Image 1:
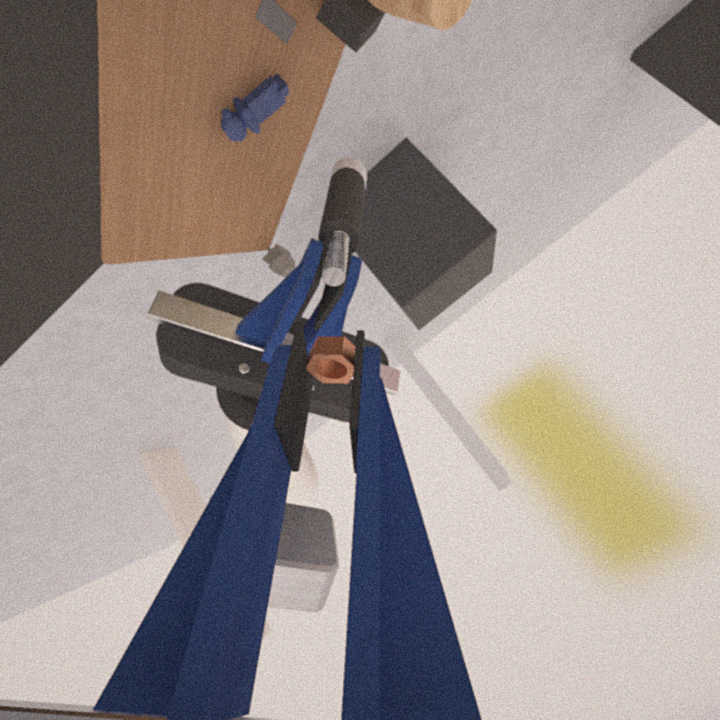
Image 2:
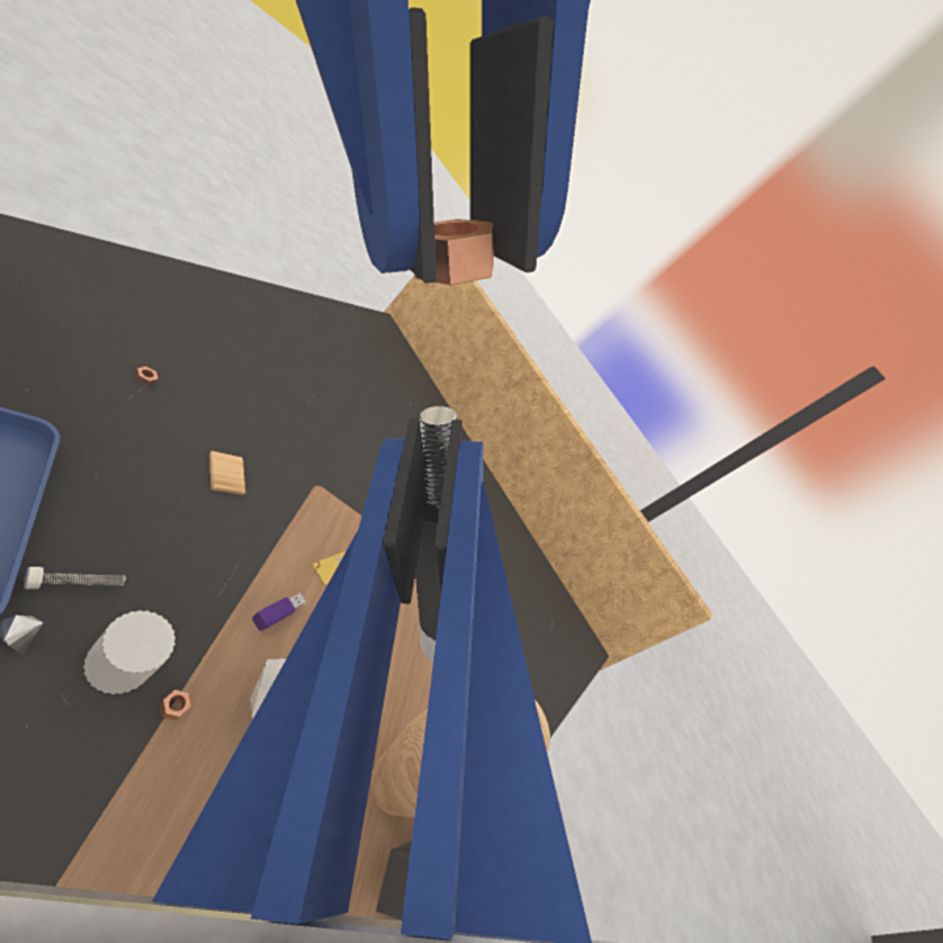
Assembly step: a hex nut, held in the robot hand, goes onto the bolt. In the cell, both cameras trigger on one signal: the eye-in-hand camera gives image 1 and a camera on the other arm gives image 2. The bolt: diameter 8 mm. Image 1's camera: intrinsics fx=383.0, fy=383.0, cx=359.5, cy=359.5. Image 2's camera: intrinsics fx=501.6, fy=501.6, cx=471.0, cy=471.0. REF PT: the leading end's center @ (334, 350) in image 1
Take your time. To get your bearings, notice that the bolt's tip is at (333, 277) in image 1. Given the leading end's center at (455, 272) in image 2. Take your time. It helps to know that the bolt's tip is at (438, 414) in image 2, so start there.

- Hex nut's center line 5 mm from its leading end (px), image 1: (332, 364)
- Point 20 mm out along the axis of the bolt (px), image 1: (326, 319)
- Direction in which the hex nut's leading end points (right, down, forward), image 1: [0.11, -0.78, 0.62]
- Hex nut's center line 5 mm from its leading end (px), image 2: (453, 240)
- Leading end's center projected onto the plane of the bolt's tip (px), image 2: (458, 420)
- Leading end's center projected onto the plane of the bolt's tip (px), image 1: (342, 286)
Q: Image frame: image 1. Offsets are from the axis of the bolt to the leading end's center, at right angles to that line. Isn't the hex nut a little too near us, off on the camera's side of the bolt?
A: No
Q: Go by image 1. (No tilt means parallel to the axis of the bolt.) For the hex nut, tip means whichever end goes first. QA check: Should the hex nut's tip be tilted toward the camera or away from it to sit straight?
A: The tip should be tilted 3° away from the camera.
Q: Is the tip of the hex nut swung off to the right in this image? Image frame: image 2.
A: Yes.
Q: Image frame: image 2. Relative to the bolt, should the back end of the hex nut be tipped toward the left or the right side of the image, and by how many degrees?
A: Toward the right side, 2 degrees
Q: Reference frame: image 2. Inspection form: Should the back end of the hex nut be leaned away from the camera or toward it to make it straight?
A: The back end should be leaned 3° away from the camera.
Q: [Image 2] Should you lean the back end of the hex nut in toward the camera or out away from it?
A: away
